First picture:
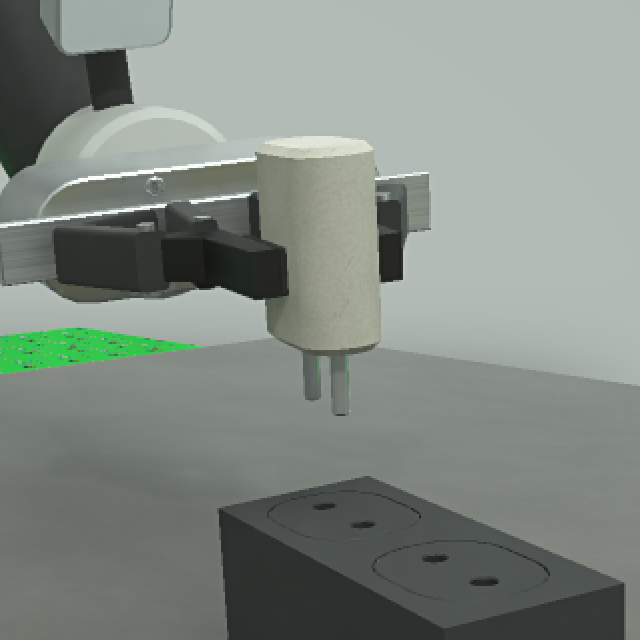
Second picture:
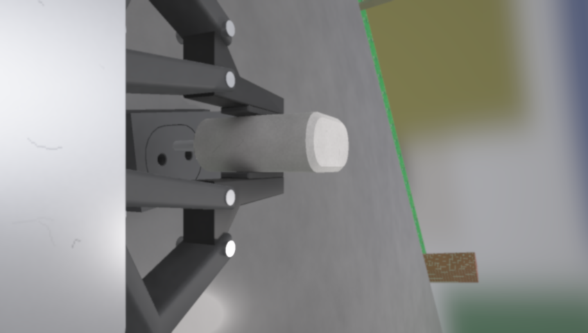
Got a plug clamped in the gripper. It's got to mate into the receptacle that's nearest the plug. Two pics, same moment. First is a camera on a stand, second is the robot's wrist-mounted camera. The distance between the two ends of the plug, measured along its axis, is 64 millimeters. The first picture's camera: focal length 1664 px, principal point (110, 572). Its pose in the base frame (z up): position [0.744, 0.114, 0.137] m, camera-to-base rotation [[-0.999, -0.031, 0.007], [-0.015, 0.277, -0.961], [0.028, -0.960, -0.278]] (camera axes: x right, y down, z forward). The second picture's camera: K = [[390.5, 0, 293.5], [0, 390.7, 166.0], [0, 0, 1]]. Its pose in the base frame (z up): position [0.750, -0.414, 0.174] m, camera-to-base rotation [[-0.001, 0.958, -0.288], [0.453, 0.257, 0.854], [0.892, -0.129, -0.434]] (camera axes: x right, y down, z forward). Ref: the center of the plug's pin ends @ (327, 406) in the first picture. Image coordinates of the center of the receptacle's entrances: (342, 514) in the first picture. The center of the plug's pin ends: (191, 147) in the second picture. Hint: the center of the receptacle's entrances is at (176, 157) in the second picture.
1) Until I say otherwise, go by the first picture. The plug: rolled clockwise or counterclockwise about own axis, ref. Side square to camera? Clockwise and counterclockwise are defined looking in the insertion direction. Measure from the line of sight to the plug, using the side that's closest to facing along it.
Counterclockwise
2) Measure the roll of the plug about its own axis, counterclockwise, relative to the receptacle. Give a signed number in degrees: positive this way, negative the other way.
-8
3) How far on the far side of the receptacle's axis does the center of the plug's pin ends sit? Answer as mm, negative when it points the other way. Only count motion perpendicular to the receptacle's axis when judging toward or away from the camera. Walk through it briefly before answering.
The first picture: leading end at (327, 406), receptacle at (342, 514)
The second picture: leading end at (191, 147), receptacle at (176, 157)
Let g be the gap along the axis, d the offset away from the first picture's camera, and s the offset to the right in the first picture
s ≈ -2.4 mm
In the first picture it looks 27.1 mm out along the axis: 0.95 g + 0.3 d = 27.1
In the second picture it looks 6.3 mm out along the axis: 0.75 g - 0.61 d + 0.25 s = 6.3
Solving: g = 23.1 mm, d = 17.1 mm
=> 17.1
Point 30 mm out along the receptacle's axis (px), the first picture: (336, 394)
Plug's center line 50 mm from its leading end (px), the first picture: (315, 202)
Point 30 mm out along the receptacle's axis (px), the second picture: (227, 156)
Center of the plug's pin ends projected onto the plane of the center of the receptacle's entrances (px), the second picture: (150, 148)
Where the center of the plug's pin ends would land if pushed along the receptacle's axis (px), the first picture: (331, 495)
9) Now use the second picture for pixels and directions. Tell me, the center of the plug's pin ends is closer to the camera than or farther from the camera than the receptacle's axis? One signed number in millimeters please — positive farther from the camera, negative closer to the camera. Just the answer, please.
-16.4
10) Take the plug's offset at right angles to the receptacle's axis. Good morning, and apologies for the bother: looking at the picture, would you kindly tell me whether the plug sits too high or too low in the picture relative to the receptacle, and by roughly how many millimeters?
Too high, by 4.4 mm
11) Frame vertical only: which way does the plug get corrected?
Toward the bottom
